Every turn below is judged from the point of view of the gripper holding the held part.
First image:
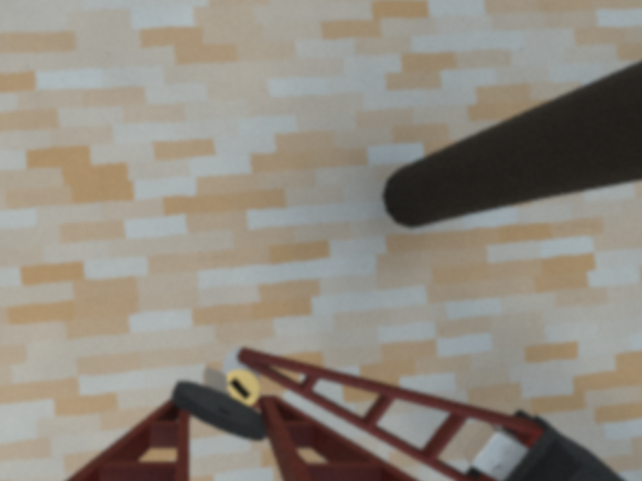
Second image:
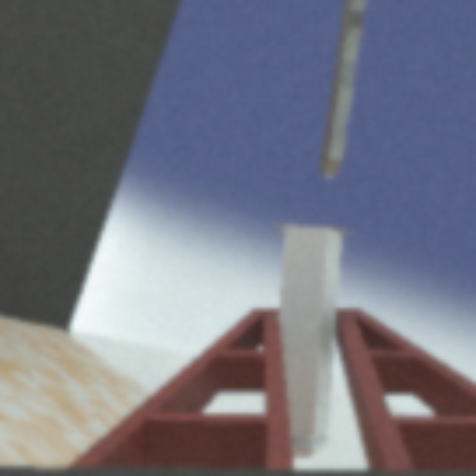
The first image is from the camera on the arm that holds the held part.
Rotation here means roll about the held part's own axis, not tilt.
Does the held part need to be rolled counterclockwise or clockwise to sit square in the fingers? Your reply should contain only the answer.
counterclockwise
